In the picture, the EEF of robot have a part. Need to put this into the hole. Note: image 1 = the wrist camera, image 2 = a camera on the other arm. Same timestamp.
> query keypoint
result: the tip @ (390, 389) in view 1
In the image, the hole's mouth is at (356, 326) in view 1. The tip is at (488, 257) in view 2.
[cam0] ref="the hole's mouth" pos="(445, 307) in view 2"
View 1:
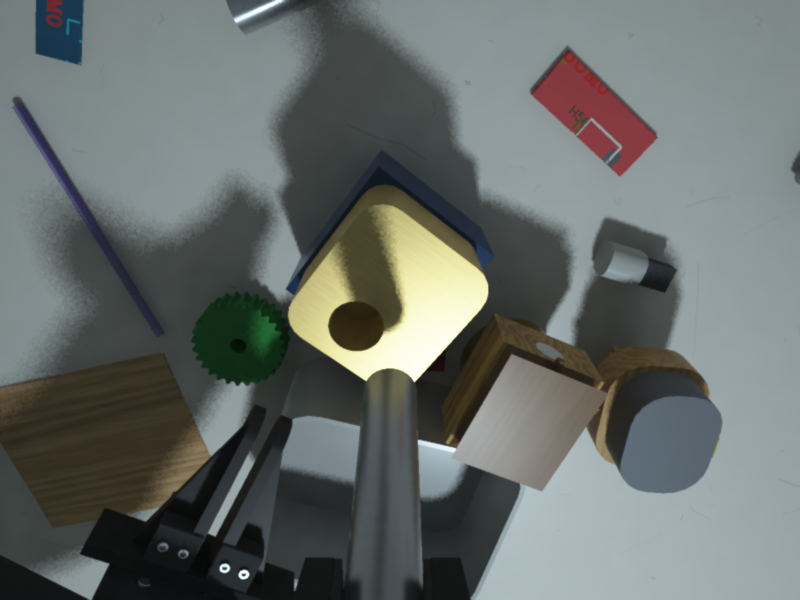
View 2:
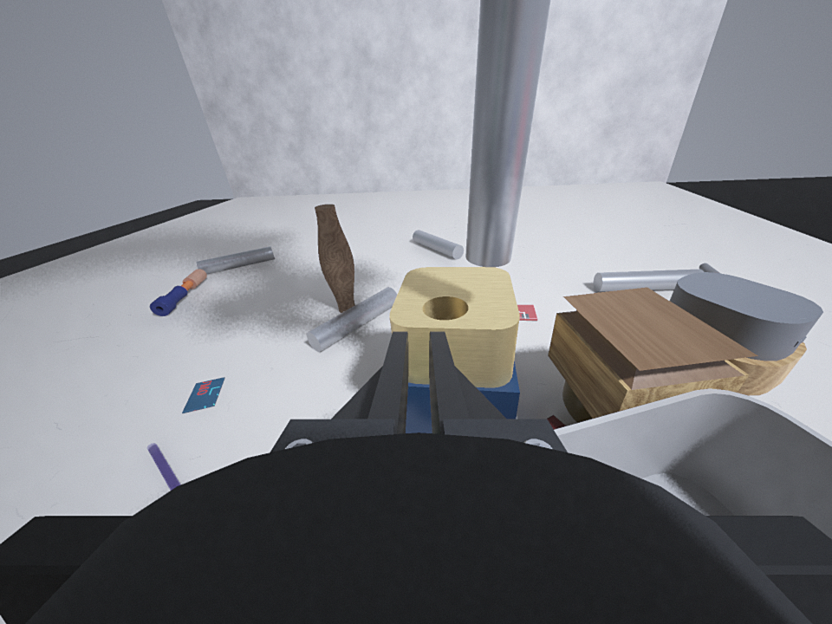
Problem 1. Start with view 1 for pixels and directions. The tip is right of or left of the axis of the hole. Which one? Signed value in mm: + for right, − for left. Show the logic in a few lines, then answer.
Tip at (390, 389), hole at (356, 326)
Gap along the axis ≈ 26.0 mm
Pushed straight in, it lands at (391, 355)
Its miss has a component of 37.5 px right
Scale that way ≈ 2.53 px/mm
Offset = 37.5 / 2.53 = 14.8 mm
Answer: 14.8

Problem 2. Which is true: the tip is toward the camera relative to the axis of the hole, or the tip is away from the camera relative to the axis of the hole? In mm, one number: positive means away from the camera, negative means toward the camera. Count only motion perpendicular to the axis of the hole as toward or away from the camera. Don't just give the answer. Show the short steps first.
View 1: tip at (390, 389), hole at (356, 326)
View 2: tip at (488, 257), hole at (445, 307)
Let g be the gap along the axis, d the offset away from view 1's camera, and s the offset to the right in view 1
s ≈ 14.9 mm
In view 1 it looks 20.4 mm out along the axis: 0.44 g + 0.9 d - 0.07 s = 20.4
In view 2 it looks 20.7 mm out along the axis: 0.86 g - 0.46 d + 0.24 s = 20.7
Solving: g = 25.9 mm, d = 11.2 mm
Answer: 11.2

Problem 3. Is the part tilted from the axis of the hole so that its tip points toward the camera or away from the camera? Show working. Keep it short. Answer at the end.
If it were straight, the part would be seen about 32° from end-on
It's seen about 36° from end-on
Its back end leans 36 - 32 = 4° away from the camera, so its tip points toward the camera
Answer: toward
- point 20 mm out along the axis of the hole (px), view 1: (352, 350)
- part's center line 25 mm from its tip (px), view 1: (388, 435)
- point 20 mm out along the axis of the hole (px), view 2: (444, 268)
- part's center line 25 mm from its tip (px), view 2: (494, 195)
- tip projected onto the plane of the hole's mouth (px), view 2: (485, 309)

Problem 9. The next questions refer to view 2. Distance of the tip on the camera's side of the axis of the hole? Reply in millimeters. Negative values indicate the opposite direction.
1.7

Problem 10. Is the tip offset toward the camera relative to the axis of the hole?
yes

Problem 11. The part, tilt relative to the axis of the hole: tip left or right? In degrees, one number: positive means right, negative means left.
-2

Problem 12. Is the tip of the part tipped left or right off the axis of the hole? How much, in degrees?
left, 2°
